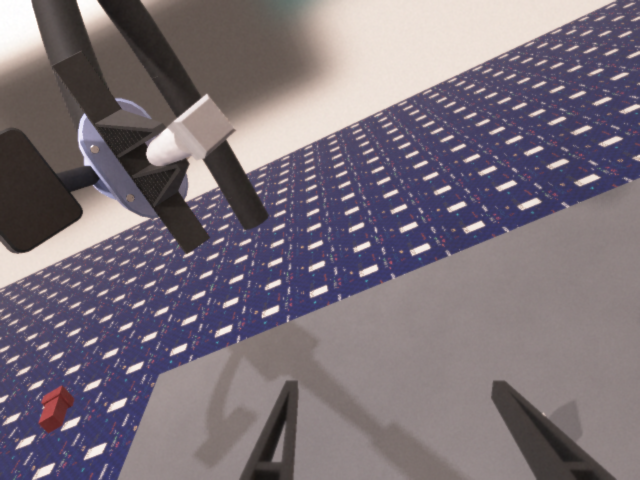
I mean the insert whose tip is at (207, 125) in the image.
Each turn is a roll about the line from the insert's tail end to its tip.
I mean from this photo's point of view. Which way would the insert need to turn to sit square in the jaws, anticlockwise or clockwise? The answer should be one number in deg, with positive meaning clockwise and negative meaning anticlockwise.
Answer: 8
